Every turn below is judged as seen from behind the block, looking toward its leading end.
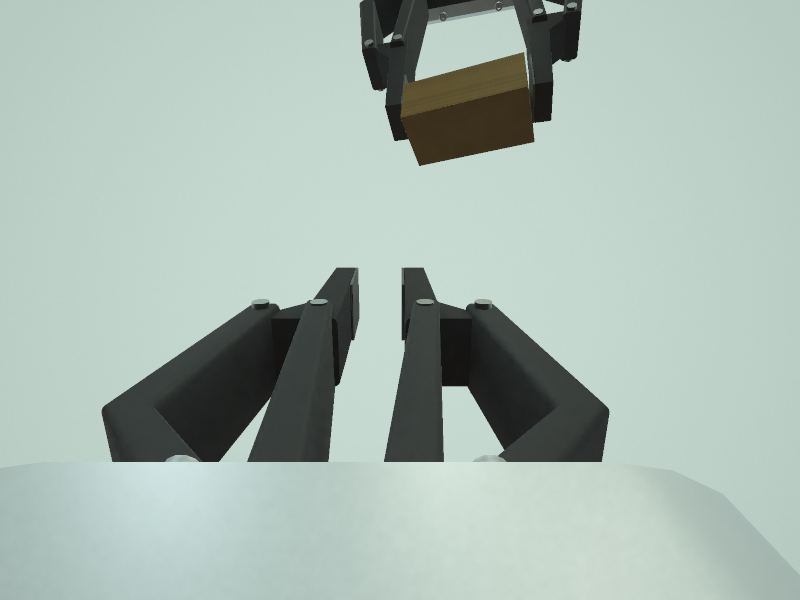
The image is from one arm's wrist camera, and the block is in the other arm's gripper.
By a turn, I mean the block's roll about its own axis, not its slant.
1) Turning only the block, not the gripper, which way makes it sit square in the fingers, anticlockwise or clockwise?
anticlockwise
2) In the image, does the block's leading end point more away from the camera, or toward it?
toward
